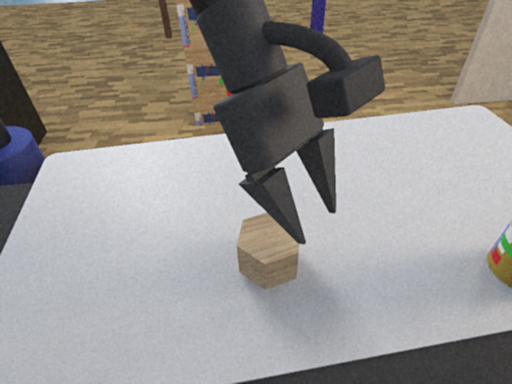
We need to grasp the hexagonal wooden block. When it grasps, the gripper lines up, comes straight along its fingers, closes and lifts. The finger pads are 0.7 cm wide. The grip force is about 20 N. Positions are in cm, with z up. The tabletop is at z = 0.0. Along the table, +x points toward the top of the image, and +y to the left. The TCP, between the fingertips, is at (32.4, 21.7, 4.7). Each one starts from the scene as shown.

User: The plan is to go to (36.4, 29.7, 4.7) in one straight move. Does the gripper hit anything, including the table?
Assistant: No

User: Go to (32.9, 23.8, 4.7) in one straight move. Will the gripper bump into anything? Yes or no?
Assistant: No

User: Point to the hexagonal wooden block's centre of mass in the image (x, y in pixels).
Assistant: (269, 249)

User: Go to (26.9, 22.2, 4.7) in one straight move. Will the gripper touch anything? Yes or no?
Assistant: No
